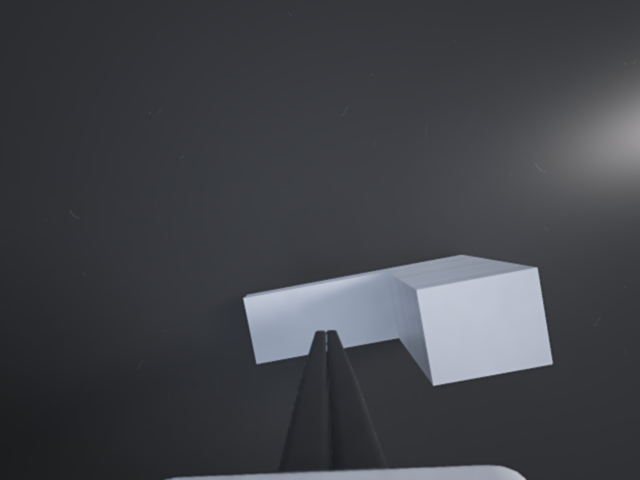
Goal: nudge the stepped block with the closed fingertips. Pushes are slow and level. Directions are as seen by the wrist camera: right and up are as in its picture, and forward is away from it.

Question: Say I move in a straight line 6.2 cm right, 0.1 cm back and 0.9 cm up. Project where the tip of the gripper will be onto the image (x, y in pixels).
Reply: [442, 322]

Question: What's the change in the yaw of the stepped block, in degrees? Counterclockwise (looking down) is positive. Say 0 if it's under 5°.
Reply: 0
